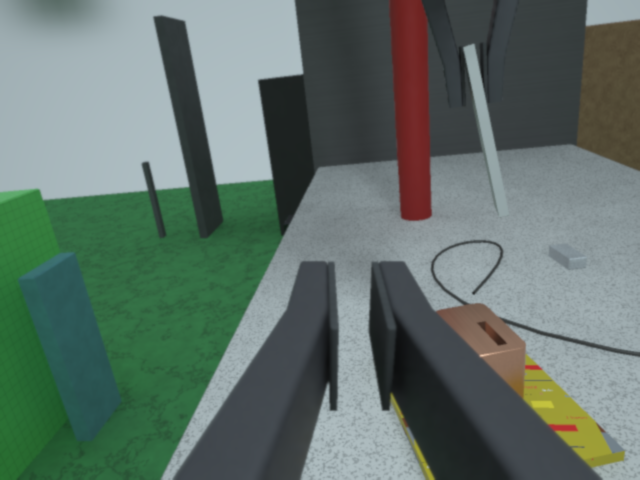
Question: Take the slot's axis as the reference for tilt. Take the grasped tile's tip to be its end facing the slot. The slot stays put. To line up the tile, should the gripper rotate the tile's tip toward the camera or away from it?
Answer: Rotate the tip 1.6° away from the camera.

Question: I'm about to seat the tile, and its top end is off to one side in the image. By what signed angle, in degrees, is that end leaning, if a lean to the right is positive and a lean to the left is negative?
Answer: -11.7°

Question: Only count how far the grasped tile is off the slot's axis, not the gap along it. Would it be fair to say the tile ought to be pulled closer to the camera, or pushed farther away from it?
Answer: pulled

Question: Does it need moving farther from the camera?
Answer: No.

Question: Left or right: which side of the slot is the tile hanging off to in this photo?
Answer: right
